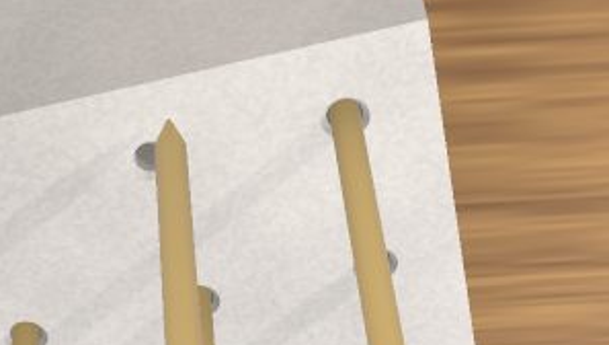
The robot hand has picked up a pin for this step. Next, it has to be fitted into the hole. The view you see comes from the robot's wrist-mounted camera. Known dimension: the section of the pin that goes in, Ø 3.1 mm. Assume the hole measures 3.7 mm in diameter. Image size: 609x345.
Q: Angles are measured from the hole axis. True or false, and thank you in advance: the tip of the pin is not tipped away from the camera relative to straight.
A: False

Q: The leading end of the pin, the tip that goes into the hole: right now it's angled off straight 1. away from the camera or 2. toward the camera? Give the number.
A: 1

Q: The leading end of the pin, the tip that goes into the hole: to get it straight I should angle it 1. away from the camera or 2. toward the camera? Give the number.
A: 2

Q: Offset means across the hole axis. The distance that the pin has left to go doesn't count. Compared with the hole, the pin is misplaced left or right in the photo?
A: Right

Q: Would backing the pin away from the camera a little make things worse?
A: No
